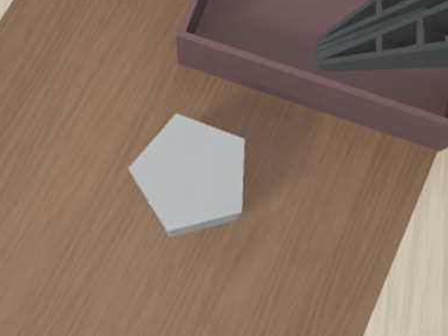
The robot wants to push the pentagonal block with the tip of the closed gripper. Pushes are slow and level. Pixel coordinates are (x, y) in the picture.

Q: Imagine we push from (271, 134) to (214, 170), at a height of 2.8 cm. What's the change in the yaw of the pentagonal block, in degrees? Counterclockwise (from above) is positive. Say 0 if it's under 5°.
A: 0
